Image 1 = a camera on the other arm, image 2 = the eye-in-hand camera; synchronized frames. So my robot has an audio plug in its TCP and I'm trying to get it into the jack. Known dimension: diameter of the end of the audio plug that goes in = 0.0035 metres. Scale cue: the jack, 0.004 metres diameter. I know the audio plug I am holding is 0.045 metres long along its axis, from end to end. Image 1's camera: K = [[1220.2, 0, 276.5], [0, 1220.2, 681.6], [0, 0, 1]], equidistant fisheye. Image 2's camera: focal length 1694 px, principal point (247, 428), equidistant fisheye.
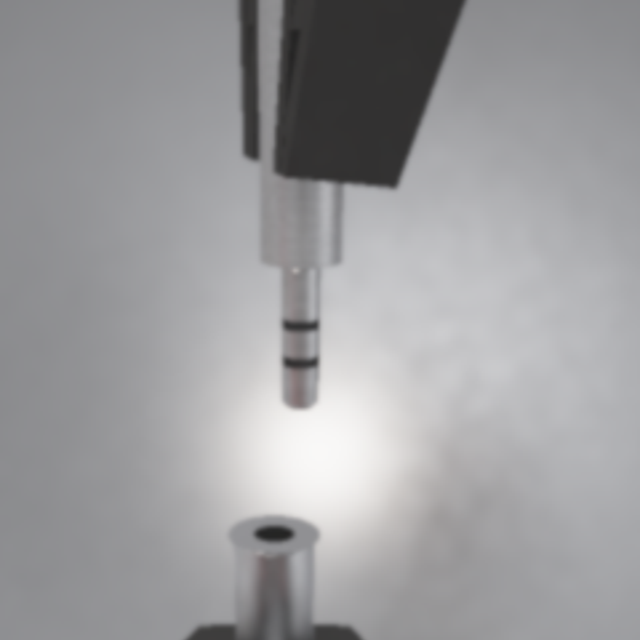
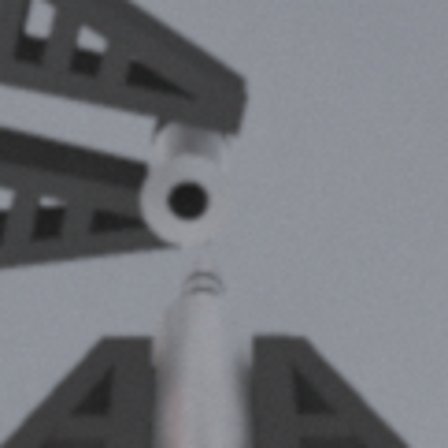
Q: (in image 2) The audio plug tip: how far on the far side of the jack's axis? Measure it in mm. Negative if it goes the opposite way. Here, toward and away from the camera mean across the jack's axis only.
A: 2.8
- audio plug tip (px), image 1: (300, 406)
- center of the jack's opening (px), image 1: (274, 534)
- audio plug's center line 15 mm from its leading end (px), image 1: (301, 249)
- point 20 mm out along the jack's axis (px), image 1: (274, 332)
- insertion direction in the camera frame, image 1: [0.00, 0.85, 0.53]
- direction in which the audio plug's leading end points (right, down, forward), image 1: [0.00, 0.85, 0.53]
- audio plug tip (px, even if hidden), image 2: (202, 274)
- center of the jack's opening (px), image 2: (188, 200)
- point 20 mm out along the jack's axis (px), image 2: (186, 274)
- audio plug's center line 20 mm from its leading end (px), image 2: (203, 364)
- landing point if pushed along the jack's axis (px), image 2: (202, 229)
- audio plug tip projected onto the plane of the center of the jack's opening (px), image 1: (299, 525)
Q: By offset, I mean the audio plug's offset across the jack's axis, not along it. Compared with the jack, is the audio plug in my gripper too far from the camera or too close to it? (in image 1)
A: It's too far from the camera.
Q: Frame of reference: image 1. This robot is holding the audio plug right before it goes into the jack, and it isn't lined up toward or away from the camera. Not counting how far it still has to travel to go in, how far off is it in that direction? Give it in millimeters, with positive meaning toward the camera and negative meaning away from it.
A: -2.0 mm
